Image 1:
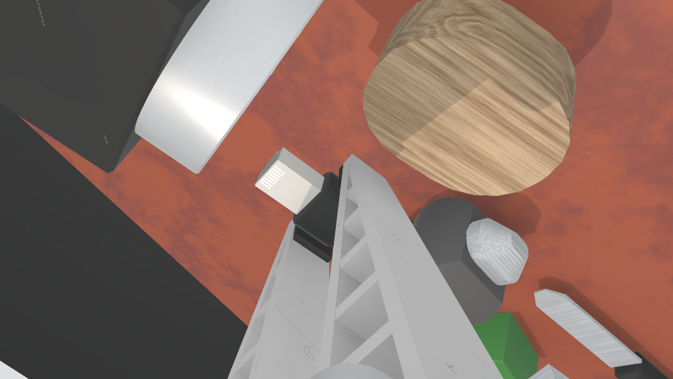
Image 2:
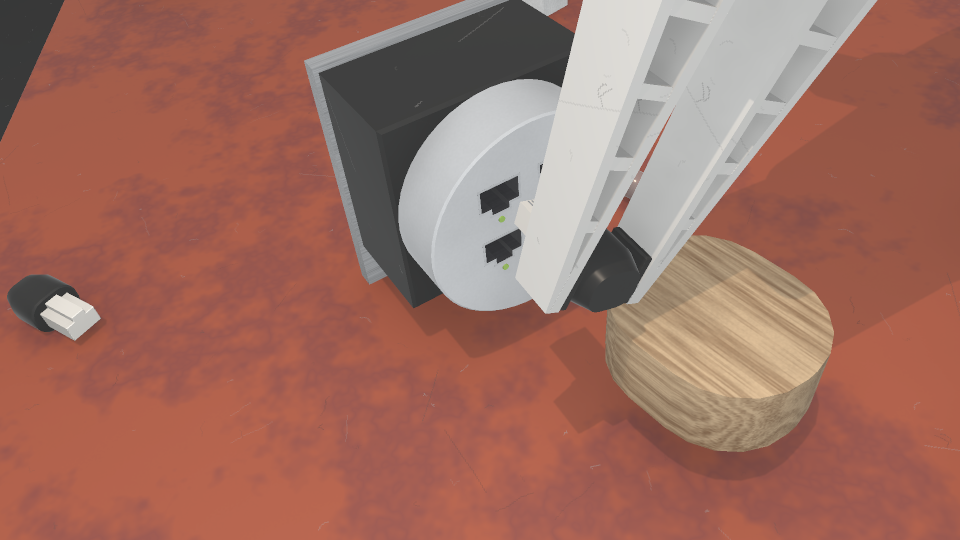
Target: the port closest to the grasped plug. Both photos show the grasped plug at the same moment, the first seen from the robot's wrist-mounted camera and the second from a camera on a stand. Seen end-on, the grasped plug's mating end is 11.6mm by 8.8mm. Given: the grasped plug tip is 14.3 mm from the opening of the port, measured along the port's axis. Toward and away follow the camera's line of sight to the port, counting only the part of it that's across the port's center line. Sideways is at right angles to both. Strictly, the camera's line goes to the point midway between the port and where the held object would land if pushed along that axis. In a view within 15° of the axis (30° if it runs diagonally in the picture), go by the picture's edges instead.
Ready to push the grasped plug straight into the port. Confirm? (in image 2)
Not yet. Tilt the grasped plug's rear end 3 deg toward the top of the picture, pivoting on its tip. Twist it 17 deg counterclockwise, as seen from its rear end. Shift the grasped plug 3.6 mm toward the bottom of the picture and 2.6 mm to the far side. Then guide it straight in.

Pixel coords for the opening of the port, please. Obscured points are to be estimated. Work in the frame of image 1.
x=230, y=129

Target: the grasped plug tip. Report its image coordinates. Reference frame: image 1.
x=268, y=166

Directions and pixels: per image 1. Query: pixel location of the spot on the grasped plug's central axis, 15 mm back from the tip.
x=311, y=196

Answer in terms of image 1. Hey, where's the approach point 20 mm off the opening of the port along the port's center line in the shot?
x=288, y=170

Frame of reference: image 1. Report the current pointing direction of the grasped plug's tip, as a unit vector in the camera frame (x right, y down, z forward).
[-0.78, -0.57, -0.28]

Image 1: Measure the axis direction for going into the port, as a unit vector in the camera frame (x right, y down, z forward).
[-0.79, -0.57, -0.22]

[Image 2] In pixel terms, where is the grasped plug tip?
x=535, y=208

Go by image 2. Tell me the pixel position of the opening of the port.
x=499, y=194

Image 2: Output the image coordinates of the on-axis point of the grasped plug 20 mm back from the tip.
x=580, y=256

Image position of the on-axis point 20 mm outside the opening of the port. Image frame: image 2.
x=543, y=235

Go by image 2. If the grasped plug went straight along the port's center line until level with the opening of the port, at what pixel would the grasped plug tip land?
x=504, y=180

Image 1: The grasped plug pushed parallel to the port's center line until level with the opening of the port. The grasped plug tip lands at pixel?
x=225, y=135

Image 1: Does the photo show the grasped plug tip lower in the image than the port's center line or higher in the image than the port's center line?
lower

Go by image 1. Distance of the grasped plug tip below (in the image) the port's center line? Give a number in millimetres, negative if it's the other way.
2.2
